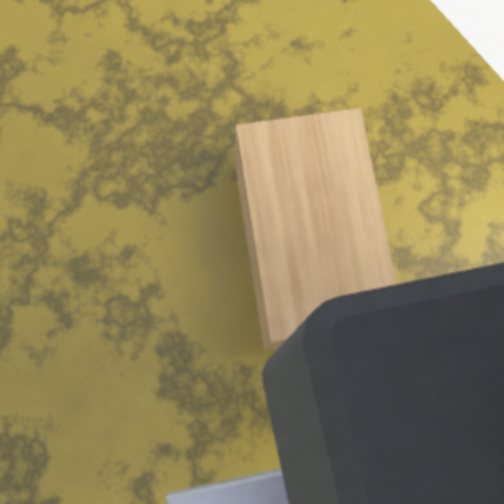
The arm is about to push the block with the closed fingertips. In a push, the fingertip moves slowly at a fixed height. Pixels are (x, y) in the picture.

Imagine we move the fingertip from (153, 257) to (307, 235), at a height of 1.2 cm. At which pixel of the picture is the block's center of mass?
(310, 233)

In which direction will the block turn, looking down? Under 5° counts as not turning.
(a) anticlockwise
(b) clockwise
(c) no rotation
c
